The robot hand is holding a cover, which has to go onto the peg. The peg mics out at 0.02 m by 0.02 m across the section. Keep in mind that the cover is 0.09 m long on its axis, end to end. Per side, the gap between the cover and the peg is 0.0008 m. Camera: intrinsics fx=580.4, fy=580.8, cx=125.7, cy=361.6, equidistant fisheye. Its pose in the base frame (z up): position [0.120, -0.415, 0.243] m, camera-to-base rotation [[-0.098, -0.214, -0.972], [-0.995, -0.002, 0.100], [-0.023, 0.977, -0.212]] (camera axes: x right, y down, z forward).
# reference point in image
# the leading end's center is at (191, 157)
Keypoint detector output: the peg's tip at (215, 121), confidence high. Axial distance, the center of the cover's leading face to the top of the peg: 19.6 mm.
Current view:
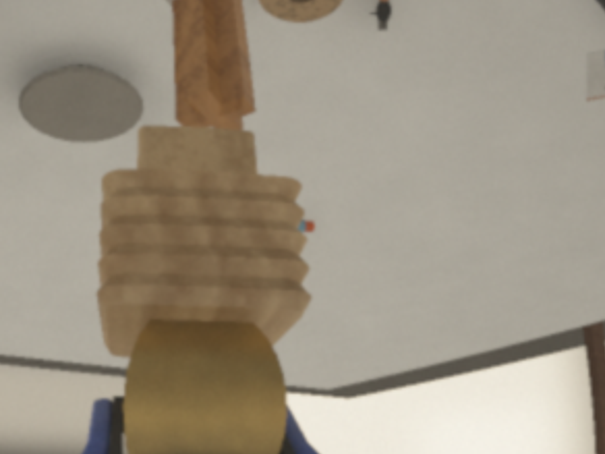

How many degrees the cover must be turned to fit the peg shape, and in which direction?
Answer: 35° counterclockwise

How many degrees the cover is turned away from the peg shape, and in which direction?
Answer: 35° clockwise

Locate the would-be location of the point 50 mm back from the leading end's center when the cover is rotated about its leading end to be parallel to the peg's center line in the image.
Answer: (195, 379)

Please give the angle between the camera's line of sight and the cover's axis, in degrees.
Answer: 58°

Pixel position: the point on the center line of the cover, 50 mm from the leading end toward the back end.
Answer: (195, 379)

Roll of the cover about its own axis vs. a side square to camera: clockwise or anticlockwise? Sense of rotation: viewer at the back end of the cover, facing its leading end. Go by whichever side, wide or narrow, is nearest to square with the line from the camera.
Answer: clockwise

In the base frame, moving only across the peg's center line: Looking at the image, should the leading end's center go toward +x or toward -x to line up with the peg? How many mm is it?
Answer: -x, 13 mm

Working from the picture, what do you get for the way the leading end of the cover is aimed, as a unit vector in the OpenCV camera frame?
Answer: [0.02, -0.98, 0.21]

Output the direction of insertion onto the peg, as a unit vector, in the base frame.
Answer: [0.00, 0.00, -1.00]

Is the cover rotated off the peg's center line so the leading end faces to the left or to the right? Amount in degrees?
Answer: 0°

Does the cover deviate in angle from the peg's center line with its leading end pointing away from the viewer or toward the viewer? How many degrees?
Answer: 0°

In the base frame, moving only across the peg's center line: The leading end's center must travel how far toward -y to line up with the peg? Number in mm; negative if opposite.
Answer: 7

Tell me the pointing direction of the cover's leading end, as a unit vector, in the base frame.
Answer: [0.00, 0.00, -1.00]

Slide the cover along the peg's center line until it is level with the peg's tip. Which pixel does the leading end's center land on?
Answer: (189, 90)

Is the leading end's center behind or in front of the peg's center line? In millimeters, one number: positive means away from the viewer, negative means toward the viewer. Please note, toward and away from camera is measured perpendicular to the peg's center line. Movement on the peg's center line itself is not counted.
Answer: -13

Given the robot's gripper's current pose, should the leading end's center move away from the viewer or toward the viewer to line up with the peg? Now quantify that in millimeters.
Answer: away, 13 mm
